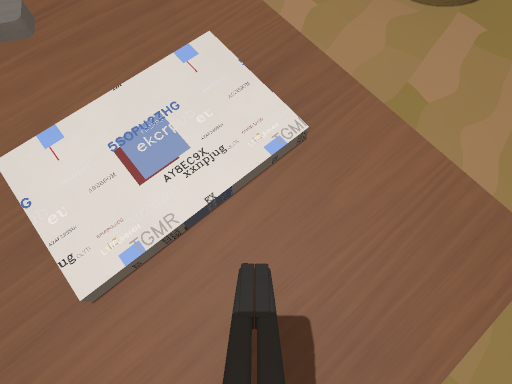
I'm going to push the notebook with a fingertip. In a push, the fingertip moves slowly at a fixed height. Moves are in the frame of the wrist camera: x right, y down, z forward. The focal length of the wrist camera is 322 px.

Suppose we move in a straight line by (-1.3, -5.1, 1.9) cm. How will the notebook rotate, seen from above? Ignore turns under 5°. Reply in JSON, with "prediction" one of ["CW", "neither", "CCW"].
{"prediction": "CCW"}
